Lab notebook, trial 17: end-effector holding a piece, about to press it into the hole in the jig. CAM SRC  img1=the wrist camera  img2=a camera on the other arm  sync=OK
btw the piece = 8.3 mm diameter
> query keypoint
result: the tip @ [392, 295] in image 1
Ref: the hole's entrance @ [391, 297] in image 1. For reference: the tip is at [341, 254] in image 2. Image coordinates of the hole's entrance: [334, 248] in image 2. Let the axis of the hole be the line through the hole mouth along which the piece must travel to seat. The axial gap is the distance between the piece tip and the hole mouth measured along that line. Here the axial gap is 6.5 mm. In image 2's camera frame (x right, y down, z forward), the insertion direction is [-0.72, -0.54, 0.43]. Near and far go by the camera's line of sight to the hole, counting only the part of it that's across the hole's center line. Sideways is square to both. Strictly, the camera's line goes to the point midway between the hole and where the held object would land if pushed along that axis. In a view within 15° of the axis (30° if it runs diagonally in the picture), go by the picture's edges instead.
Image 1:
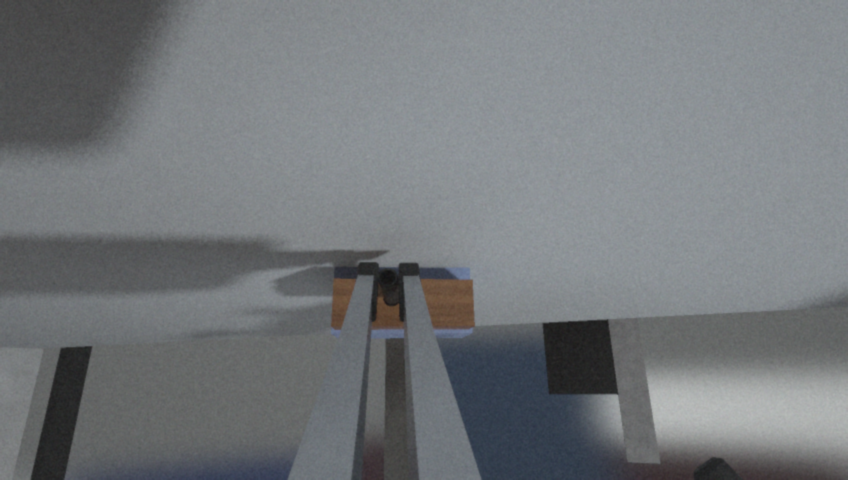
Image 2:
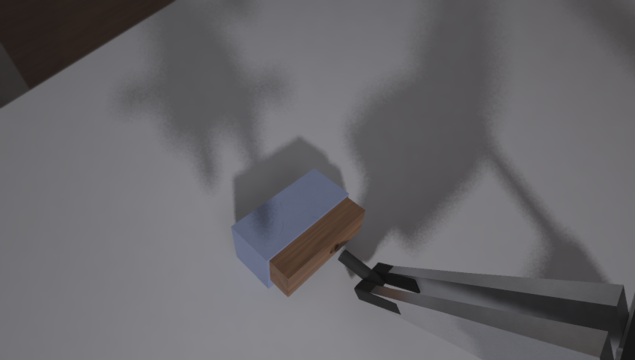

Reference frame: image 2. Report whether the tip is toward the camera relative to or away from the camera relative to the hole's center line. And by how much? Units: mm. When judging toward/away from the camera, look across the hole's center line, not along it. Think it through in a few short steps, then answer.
Tip at [341, 254], hole at [334, 248]
Gap along the axis ≈ 6.5 mm
Pushed straight in, it lands at [334, 248]
Its miss has a component of 0.0 px toward the camera
Scale that way ≈ 0.44 px/mm
Offset = 0.0 / 0.44 = 0.0 mm
Answer: 0.0 mm
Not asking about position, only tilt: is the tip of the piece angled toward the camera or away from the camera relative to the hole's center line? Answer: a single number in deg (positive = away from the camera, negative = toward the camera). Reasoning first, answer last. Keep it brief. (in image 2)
If it were straight, the piece would be seen about 75° from end-on
It's seen about 81° from end-on
Its tail end leans 81 - 75 = 6° away from the camera, so its tip points toward the camera
Answer: -6
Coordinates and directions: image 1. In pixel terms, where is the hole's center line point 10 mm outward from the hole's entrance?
[392, 294]
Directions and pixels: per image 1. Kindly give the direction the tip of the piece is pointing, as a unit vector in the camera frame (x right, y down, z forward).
[-0.01, 0.36, 0.93]
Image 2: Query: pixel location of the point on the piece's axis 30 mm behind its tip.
[380, 285]
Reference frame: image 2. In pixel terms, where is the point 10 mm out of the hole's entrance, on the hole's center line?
[346, 257]
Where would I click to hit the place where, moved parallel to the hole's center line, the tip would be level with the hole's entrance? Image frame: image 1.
[392, 297]
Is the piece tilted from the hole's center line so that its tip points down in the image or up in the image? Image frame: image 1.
down
